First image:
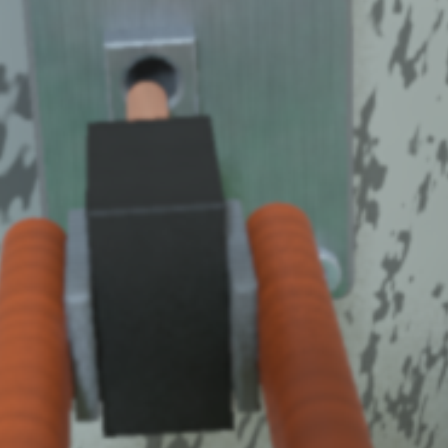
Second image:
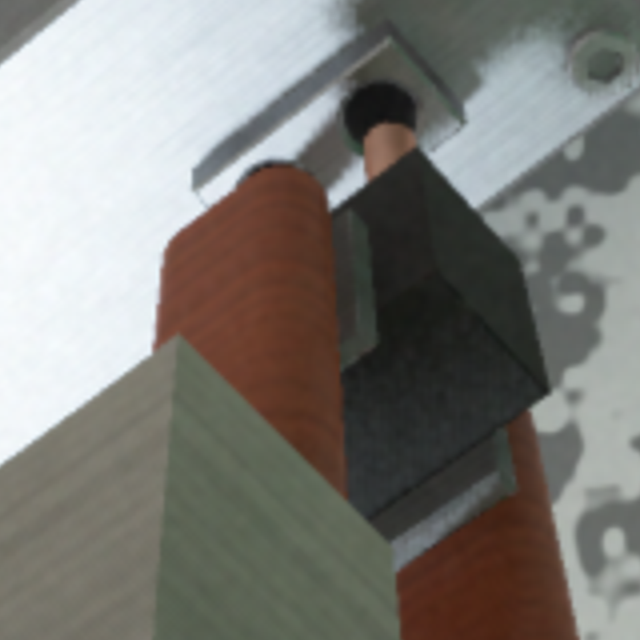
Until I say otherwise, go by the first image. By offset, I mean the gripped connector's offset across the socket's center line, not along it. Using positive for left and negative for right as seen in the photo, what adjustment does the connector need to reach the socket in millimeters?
-0.8 mm
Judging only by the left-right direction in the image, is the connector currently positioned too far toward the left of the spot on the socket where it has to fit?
Yes
